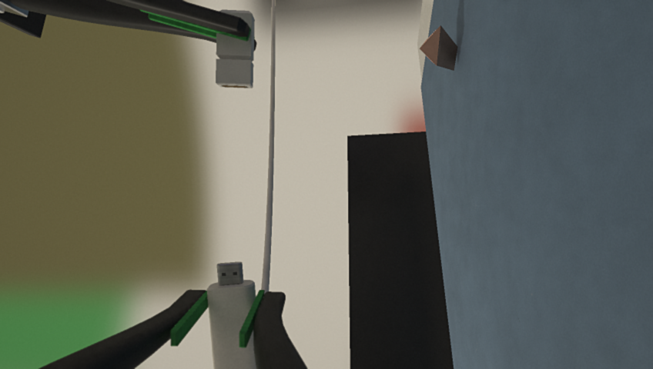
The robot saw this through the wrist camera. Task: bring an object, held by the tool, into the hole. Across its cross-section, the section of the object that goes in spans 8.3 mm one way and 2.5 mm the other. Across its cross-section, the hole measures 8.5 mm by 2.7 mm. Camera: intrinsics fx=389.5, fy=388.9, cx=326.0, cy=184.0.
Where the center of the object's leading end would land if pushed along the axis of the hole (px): [233, 85]
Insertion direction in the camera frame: [0.03, -1.00, -0.04]
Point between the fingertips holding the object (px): [236, 294]
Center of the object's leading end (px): [229, 262]
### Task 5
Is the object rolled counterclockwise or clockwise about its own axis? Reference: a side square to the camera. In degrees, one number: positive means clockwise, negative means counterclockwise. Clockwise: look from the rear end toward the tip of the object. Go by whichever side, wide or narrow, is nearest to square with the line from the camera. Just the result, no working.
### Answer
-13
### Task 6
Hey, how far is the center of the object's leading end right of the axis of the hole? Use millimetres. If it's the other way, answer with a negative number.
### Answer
-0.4
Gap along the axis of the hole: 57.8 mm
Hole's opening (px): [234, 86]
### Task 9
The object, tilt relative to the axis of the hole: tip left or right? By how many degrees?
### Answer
6° left
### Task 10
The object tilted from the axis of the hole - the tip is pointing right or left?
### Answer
Left
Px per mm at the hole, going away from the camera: 0.6
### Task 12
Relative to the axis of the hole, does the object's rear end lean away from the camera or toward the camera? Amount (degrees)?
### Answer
2° toward
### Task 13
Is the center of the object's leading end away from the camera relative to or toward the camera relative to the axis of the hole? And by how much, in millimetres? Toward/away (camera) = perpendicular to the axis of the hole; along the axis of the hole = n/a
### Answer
1.4 mm toward
